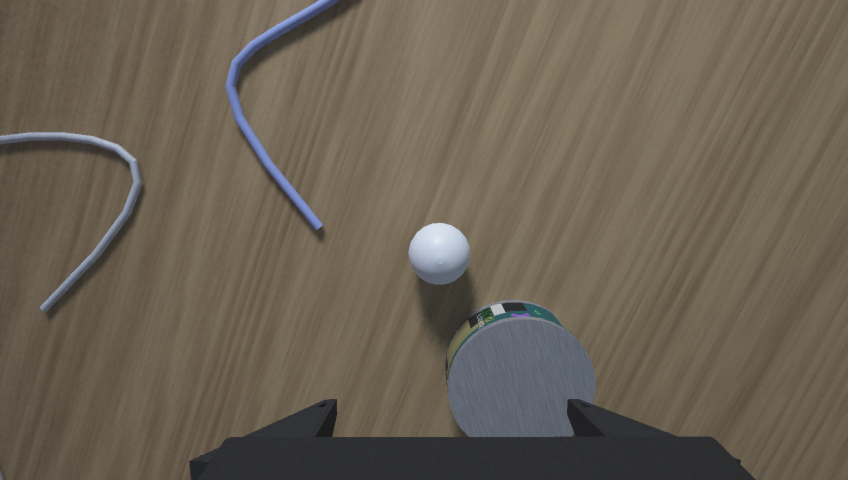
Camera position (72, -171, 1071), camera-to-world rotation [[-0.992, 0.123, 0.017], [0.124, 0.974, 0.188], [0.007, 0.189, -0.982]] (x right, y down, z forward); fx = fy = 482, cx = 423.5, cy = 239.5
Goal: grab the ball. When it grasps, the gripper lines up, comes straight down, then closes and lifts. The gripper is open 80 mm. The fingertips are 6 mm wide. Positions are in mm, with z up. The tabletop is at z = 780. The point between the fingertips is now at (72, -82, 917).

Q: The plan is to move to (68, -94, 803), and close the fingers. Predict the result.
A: A finger catches its edge, and pushes it aside.

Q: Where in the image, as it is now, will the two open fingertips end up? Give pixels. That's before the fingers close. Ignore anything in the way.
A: (373, 282) and (512, 282)
